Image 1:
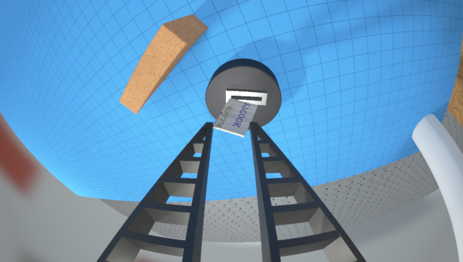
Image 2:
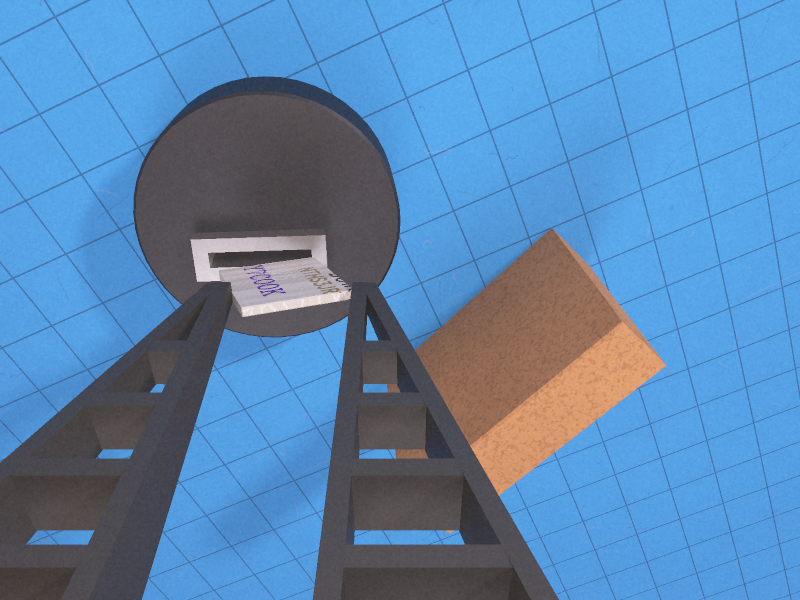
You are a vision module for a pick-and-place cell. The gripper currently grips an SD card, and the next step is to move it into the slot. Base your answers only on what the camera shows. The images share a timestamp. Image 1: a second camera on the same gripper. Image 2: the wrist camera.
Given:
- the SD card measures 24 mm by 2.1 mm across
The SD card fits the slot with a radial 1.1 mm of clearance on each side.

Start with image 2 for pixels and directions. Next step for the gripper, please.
Tilt the SD card's tail end 13.9 deg left and 14.7 deg farther from the camera, pivoting on its leading end. Shift the SD card 2.1 mm left and 0.9 mm farther from the camera. Then guide it straight in.
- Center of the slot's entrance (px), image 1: (246, 98)
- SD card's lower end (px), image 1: (243, 102)
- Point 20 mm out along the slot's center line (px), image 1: (245, 112)
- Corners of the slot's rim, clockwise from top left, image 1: (230, 95), (262, 96), (261, 101), (230, 99)
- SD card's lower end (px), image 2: (267, 267)
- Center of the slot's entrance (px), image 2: (260, 258)
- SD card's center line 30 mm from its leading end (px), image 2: (297, 300)
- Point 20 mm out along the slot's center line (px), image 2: (252, 294)
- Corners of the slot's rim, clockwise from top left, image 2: (207, 252), (311, 249), (312, 264), (210, 268)
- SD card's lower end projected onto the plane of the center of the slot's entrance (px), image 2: (269, 257)
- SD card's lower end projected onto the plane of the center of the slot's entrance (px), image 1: (243, 98)

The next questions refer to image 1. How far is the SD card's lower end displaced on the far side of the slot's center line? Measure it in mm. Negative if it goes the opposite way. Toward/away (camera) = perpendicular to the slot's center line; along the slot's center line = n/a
0.3
